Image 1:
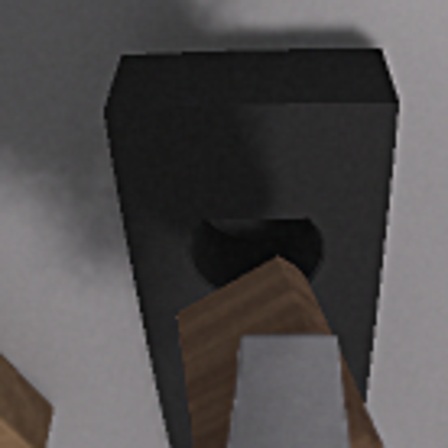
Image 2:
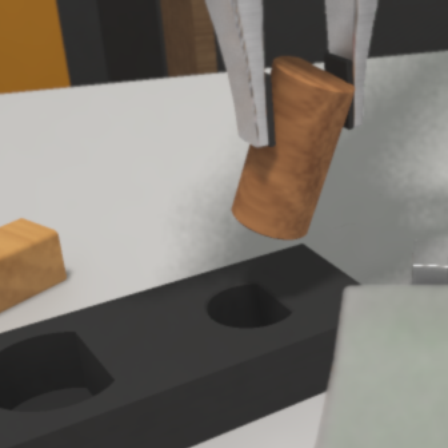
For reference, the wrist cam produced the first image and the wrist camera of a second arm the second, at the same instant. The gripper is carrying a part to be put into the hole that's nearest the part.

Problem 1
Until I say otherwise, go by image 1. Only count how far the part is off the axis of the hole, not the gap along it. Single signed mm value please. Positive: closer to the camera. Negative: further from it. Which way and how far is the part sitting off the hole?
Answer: 7.4

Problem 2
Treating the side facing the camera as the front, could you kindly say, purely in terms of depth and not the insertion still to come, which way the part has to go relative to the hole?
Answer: Toward the back

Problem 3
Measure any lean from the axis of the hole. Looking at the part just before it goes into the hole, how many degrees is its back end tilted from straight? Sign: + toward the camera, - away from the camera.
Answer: +17°

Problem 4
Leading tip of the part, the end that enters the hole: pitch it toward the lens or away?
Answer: Toward the lens

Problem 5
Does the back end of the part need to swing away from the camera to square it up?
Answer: Yes

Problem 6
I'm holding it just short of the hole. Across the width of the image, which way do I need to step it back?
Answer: To the right.

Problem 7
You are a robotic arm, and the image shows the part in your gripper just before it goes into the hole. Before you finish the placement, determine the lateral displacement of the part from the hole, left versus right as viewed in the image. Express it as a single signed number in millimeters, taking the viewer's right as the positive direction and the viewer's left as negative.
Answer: -1.6 mm

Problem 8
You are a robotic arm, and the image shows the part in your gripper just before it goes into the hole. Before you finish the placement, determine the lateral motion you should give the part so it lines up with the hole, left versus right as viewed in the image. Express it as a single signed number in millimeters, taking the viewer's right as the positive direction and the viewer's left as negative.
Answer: +1.6 mm

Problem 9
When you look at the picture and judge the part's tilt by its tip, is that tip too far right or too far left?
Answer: The tip is too far left.

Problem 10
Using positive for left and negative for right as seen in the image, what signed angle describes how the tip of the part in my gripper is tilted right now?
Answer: 8°

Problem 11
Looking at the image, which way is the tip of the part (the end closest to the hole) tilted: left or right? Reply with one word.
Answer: left

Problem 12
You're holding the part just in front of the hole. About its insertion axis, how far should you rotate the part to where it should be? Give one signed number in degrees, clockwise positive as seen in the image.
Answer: +26°

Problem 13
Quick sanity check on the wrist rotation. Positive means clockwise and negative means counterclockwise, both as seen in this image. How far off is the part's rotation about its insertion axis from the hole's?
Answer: -26°
